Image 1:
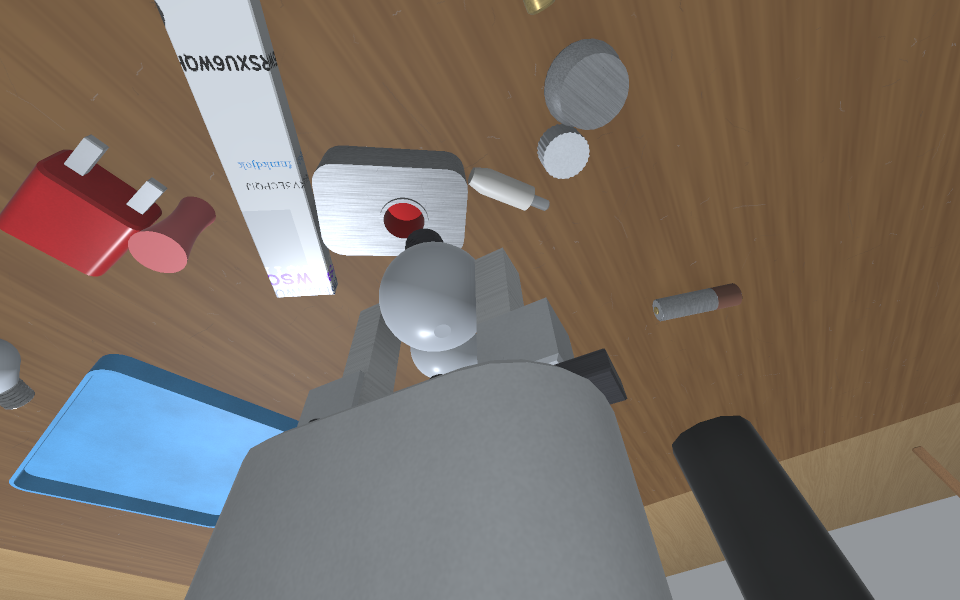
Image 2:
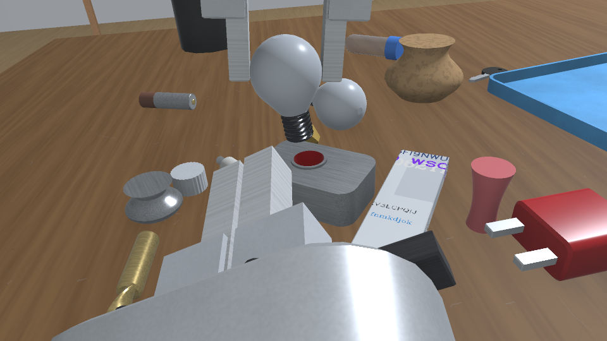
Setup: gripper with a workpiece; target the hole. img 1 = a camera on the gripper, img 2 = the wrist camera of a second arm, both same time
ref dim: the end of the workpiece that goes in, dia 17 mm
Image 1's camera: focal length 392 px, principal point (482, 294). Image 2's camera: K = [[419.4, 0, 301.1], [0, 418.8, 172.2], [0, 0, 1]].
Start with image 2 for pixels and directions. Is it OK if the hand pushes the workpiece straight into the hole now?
No. Tilt the workpiece's tail end 7° to the right, pivoting on its leading end. Shift the workpiece 4.4 mm to the right and 9.6 mm toward the viewer. Then push it straight in.
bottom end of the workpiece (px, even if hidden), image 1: (424, 245)
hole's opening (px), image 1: (404, 221)
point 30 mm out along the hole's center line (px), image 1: (401, 259)
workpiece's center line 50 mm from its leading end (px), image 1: (439, 314)
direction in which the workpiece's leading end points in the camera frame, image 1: [-0.22, -0.56, 0.80]
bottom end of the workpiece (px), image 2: (299, 135)
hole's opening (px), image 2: (308, 158)
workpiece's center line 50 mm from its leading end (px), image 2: (281, 52)
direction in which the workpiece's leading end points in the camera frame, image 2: [0.19, 0.82, 0.54]
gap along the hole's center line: 9.9 mm
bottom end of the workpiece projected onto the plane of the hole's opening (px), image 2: (300, 150)
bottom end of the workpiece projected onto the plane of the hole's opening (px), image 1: (424, 233)
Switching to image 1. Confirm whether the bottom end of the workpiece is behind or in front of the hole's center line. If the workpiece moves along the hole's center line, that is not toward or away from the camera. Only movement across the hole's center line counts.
behind
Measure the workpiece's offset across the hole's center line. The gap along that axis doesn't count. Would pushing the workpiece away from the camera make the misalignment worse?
Yes
